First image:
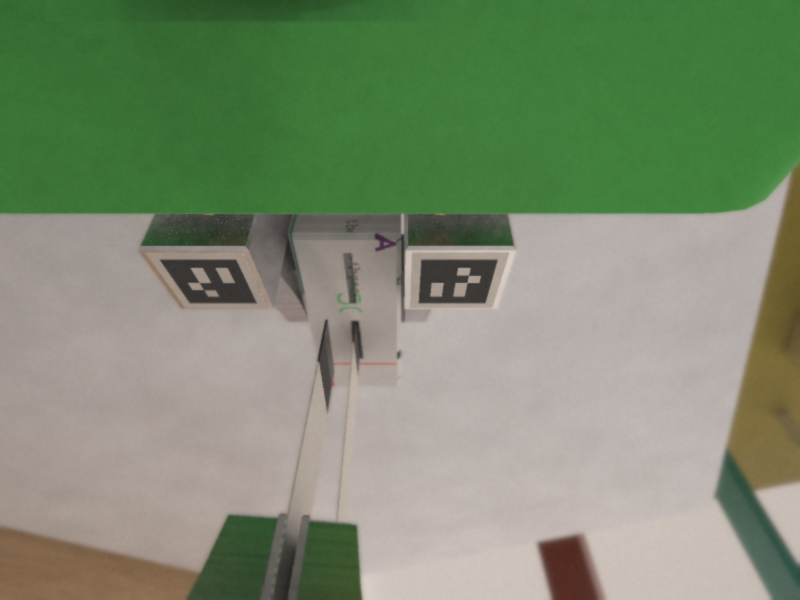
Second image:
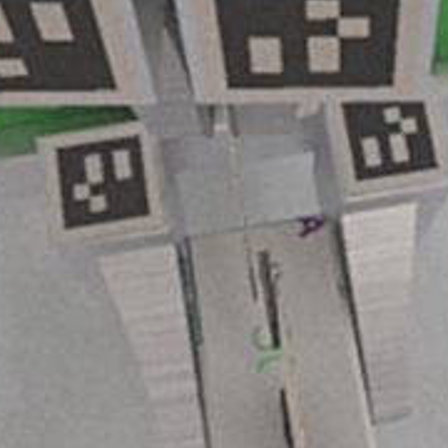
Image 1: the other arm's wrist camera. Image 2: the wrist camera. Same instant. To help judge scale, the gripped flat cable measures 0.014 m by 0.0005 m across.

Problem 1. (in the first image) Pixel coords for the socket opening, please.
x=350, y=280
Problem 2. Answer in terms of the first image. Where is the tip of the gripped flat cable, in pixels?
x=330, y=346
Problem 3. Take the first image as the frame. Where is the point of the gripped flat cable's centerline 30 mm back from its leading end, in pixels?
x=301, y=506
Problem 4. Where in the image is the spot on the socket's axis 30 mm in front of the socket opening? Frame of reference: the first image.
x=336, y=401
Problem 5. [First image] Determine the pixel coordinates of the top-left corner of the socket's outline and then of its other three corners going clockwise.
x=342, y=254, x=351, y=254, x=356, y=304, x=349, y=304
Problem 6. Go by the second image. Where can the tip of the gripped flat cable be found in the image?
x=248, y=252
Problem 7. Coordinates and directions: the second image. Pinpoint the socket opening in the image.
x=270, y=298
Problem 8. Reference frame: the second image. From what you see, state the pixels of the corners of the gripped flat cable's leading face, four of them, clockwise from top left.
x=240, y=207, x=243, y=207, x=257, y=299, x=253, y=299
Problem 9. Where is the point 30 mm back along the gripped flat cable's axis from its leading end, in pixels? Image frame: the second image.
x=229, y=132
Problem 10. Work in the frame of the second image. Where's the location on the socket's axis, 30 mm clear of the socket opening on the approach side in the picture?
x=262, y=227
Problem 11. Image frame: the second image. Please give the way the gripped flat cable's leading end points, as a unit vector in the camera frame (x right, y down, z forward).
[0.01, 0.54, 0.84]
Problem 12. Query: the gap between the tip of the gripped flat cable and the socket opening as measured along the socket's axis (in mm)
19 mm
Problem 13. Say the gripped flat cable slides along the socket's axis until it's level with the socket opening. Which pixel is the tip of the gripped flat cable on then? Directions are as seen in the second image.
x=254, y=294
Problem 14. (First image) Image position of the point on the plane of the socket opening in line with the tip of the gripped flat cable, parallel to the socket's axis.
x=339, y=277
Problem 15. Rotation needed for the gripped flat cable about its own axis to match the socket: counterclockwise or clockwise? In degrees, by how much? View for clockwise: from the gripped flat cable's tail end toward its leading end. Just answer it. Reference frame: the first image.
counterclockwise, 1°
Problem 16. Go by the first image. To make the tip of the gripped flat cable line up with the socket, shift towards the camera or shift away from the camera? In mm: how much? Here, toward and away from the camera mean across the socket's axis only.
away, 1 mm
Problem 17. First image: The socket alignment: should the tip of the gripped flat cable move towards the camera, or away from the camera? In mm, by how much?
away, 1 mm
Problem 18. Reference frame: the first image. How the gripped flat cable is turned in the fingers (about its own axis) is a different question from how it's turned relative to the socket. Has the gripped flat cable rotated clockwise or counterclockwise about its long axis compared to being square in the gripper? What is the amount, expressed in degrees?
counterclockwise, 9°
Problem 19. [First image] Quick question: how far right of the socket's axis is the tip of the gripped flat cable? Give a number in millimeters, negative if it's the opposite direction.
-2
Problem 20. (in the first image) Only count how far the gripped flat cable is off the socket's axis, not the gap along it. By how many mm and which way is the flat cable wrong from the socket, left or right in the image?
2 mm left
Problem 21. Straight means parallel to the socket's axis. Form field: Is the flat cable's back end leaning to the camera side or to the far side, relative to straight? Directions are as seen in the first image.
The back end leans 7° to the camera side.
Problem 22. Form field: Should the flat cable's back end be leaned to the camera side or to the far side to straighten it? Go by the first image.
The back end should be leaned 7° to the far side.
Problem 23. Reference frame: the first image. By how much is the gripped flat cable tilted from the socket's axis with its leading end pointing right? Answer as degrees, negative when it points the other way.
1
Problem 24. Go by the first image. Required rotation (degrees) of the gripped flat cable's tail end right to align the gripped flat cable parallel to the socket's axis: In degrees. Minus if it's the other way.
1
